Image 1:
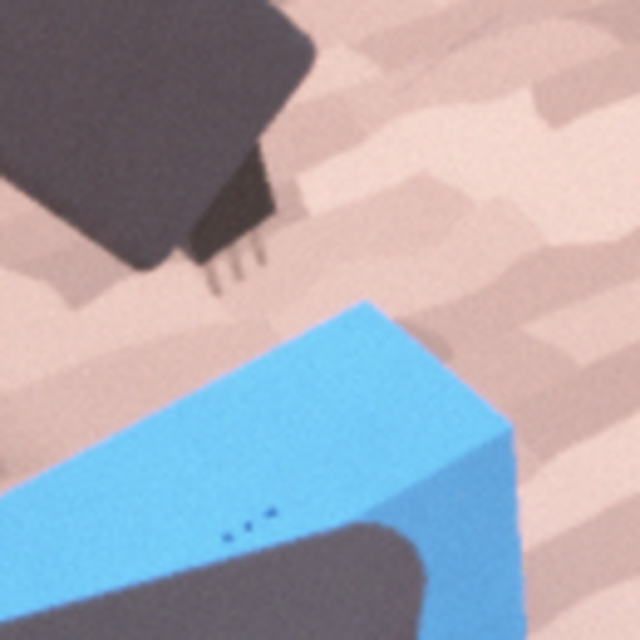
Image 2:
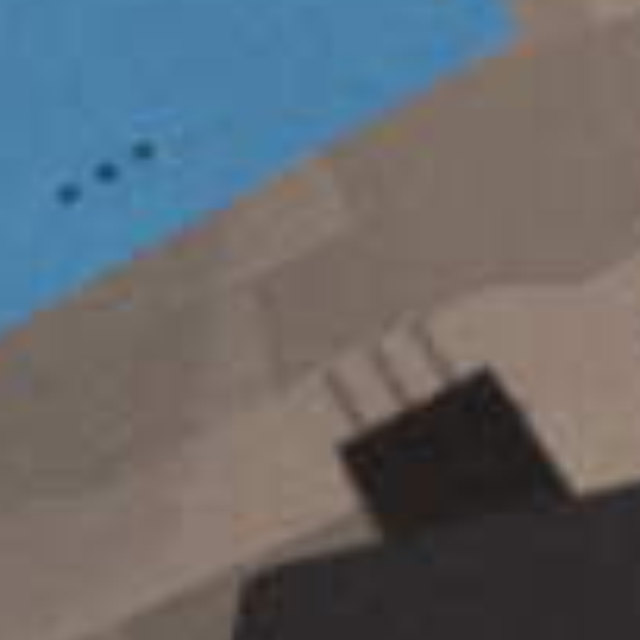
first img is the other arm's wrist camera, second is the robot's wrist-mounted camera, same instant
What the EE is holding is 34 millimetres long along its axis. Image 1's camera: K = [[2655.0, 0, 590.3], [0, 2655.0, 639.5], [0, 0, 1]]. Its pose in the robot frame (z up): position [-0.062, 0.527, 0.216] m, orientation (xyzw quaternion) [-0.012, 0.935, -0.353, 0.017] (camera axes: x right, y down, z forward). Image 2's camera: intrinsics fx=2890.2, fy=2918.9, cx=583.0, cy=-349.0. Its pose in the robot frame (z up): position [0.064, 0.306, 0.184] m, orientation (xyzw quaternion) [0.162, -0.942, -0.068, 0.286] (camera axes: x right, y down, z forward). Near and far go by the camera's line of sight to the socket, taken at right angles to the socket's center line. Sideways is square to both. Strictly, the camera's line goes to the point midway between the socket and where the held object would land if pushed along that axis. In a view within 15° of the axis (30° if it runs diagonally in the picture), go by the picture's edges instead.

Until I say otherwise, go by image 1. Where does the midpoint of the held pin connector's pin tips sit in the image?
(239, 278)

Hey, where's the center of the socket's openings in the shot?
(248, 525)

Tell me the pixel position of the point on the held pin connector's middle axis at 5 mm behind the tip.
(229, 242)

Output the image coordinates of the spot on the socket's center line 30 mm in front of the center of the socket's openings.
(207, 286)

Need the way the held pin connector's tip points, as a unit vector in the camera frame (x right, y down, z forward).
[0.07, 0.52, 0.85]

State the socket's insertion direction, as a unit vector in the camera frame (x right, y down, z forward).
[0.02, 0.66, 0.75]

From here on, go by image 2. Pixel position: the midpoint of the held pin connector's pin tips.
(373, 351)

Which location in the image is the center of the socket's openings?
(106, 175)

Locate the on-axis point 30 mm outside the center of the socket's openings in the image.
(328, 393)

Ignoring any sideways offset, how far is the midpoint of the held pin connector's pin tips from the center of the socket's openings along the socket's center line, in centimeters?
2.9 cm

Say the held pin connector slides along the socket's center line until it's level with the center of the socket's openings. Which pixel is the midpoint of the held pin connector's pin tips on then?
(154, 147)

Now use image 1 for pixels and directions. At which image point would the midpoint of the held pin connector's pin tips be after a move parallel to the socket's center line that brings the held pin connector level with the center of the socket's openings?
(276, 509)

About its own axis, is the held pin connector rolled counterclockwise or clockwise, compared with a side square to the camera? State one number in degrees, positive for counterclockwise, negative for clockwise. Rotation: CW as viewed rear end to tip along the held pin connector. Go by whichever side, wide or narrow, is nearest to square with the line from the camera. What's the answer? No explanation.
25

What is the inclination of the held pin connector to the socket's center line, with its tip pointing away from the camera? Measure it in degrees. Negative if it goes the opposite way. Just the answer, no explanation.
9

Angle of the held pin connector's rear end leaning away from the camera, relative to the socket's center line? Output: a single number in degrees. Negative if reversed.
-9

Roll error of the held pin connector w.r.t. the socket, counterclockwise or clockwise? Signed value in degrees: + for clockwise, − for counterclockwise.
-2

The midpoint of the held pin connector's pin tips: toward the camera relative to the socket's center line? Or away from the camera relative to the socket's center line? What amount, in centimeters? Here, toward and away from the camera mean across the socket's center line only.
away, 0.2 cm

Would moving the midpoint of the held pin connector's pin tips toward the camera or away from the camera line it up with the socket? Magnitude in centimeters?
toward, 0.2 cm

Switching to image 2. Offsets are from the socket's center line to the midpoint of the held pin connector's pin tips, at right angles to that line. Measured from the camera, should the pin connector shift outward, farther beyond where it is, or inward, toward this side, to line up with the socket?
Inward

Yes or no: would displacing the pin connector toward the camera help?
Yes
